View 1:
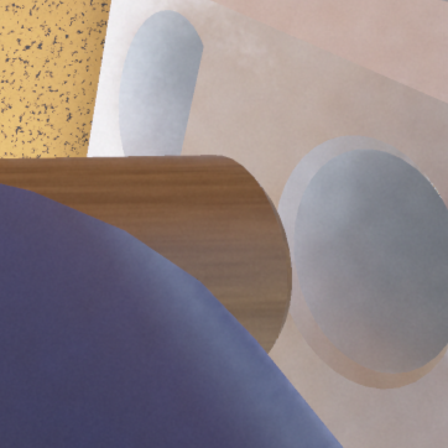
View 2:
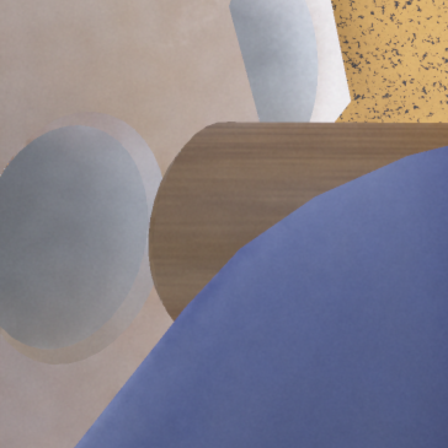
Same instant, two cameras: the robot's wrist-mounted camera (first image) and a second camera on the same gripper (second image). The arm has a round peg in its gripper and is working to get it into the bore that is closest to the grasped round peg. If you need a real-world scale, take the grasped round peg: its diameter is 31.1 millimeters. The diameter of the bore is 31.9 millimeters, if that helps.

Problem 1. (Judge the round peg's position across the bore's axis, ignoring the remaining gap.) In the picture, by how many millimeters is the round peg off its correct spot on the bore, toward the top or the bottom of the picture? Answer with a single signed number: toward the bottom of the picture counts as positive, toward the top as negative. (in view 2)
-1.1 mm
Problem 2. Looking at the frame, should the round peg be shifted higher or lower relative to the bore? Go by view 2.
Lower
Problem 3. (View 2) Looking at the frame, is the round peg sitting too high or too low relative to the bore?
Too high
